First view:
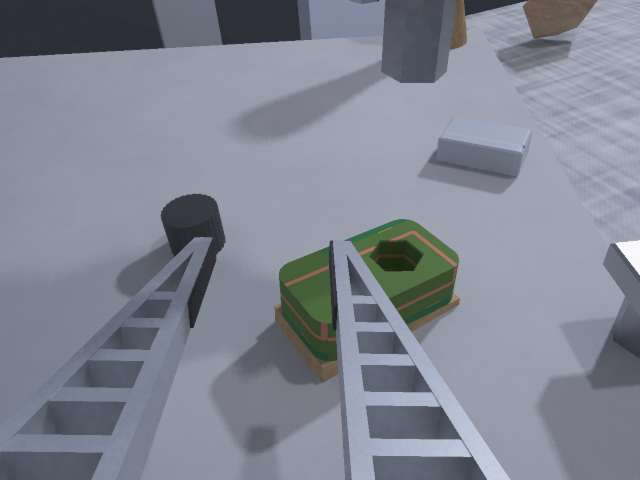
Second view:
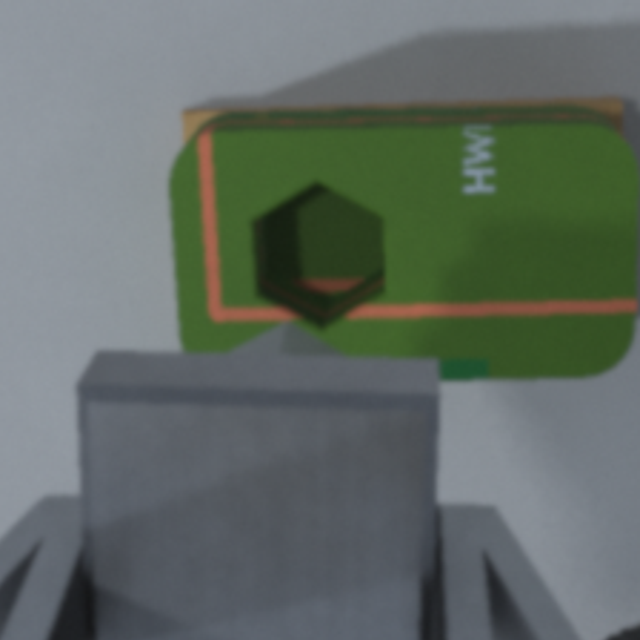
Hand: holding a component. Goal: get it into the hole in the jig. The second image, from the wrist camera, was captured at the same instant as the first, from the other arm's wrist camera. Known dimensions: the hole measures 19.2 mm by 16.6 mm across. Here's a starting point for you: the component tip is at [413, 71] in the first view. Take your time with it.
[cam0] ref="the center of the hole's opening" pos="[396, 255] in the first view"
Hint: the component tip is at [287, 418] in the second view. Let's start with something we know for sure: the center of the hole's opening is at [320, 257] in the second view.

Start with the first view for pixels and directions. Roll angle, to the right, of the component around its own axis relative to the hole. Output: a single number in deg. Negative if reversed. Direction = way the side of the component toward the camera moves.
-3
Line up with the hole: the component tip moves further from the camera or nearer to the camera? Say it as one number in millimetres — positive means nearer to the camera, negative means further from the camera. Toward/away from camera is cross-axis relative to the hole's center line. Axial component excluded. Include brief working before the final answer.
The first view: tip at [413, 71], hole at [396, 255]
The second view: tip at [287, 418], hole at [320, 257]
Let g be the gap along the axis, d the offset away from the first view's camera, and s the offset to the right in the first view
s ≈ 0.0 mm
In the first view it looks 51.7 mm out along the axis: 0.77 g + 0.63 d = 51.7
In the second view it looks 15.0 mm out along the axis: 0.22 g + 0.86 d - 0.46 s = 15.0
Solving: g = 66.9 mm, d = 0.3 mm
So: 0.3
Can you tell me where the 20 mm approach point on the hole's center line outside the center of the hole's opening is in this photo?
[400, 208]
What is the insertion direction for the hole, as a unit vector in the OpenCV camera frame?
[0.01, 0.79, 0.61]
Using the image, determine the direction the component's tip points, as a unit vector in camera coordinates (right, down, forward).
[0.01, 0.79, 0.61]
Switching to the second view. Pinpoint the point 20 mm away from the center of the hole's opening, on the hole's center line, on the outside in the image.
[313, 294]
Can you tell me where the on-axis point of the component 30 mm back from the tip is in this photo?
[262, 541]
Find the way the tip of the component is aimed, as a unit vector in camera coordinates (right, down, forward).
[-0.02, -0.34, 0.94]
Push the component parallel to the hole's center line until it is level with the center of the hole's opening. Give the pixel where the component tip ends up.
[319, 258]
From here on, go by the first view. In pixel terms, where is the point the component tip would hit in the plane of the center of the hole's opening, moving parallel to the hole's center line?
[396, 254]
